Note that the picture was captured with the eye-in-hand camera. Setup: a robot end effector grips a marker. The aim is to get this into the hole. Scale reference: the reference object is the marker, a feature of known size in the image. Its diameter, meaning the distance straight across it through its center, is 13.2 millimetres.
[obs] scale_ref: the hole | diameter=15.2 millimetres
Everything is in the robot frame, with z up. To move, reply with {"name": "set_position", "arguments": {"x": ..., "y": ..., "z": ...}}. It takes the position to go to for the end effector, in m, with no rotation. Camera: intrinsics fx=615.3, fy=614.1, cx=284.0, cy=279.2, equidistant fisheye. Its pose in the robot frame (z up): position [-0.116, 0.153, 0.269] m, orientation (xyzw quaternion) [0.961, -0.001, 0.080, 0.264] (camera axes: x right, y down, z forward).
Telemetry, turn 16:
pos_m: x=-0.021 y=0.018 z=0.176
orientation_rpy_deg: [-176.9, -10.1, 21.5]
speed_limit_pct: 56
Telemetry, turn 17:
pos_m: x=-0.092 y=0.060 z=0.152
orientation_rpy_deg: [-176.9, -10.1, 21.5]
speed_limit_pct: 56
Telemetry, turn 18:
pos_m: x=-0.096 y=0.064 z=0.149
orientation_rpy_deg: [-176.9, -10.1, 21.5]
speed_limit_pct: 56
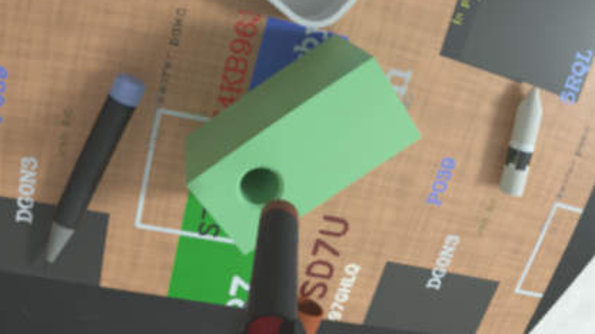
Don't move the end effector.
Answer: {"name": "set_position", "arguments": {"x": -0.096, "y": 0.064, "z": 0.149}}
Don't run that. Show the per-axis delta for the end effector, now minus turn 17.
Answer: x=-0.004 y=0.004 z=-0.003
